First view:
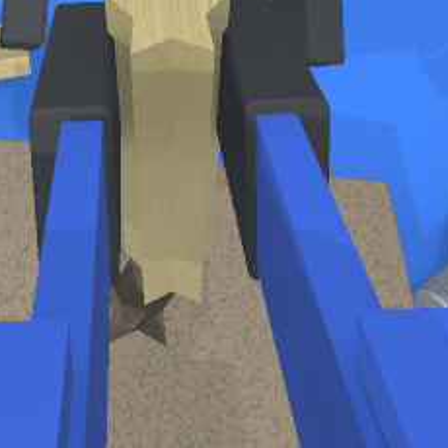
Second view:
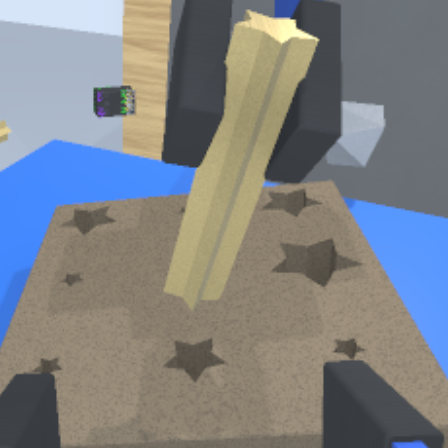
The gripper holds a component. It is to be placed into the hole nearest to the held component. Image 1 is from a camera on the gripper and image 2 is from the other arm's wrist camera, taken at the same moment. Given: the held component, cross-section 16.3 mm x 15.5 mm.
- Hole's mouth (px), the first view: (137, 297)
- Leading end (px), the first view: (169, 264)
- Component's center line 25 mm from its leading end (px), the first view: (169, 197)
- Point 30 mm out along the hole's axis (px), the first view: (180, 260)
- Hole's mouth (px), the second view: (194, 357)
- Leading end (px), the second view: (191, 288)
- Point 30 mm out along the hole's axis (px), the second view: (186, 280)
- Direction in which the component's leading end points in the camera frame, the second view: [-0.17, 0.71, 0.69]
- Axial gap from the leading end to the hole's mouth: 26.9 mm
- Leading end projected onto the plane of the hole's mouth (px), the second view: (197, 357)
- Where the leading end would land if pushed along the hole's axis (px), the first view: (132, 297)

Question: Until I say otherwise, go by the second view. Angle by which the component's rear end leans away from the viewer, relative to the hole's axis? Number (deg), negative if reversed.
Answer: -10

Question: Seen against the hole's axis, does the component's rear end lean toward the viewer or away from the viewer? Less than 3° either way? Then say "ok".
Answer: Toward

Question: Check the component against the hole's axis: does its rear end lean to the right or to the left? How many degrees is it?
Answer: 16° right

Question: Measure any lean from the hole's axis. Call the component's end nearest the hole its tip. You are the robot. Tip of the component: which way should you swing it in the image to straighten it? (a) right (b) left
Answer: a

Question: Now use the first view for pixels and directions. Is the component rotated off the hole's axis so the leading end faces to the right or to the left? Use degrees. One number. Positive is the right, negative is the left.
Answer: +17

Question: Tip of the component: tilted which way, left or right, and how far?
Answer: 17° to the right
